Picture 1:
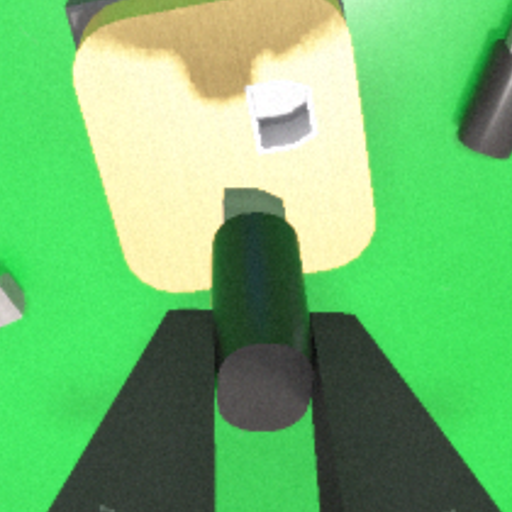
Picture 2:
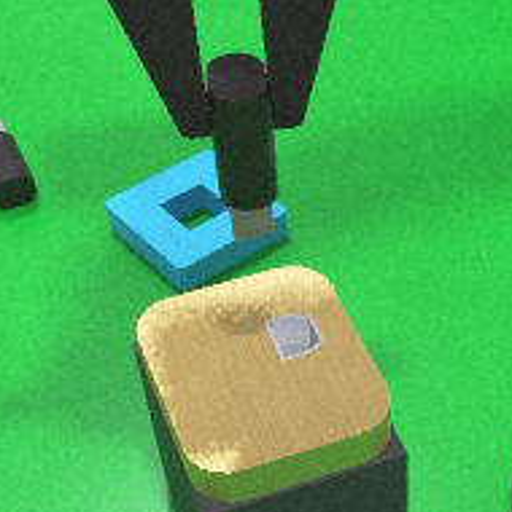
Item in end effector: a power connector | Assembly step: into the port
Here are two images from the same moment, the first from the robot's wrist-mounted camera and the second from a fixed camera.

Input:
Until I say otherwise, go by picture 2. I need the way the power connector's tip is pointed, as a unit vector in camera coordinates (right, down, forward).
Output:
[-0.02, 0.56, 0.83]

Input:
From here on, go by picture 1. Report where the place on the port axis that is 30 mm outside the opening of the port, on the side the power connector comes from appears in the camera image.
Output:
[294, 197]

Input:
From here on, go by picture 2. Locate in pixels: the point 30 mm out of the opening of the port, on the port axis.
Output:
[286, 242]

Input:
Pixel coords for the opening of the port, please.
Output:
[295, 334]

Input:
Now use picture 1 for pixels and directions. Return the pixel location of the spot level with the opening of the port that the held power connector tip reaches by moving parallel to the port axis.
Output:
[244, 114]

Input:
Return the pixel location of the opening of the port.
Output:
[282, 115]

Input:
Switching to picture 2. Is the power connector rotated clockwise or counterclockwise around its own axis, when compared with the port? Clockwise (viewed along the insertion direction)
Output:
Clockwise

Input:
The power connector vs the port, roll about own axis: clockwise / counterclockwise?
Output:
Clockwise

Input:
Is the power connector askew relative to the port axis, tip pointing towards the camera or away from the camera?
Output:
Away

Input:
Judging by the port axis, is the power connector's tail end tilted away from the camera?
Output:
No

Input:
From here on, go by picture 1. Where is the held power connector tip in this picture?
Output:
[251, 220]

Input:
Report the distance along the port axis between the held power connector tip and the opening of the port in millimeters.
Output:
37.3 mm

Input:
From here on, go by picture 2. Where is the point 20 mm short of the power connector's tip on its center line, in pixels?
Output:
[244, 148]

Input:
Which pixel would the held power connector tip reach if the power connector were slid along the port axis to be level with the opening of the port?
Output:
[266, 338]

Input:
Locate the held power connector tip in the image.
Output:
[251, 220]

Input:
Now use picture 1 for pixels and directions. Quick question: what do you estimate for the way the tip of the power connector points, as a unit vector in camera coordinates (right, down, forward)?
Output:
[0.01, -0.64, 0.77]

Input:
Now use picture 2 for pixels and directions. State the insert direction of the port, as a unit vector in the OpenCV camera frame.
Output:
[0.00, 0.59, 0.81]

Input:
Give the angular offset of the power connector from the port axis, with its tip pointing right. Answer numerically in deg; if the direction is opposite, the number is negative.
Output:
-0.7

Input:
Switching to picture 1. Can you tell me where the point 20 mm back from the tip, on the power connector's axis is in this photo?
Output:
[258, 301]
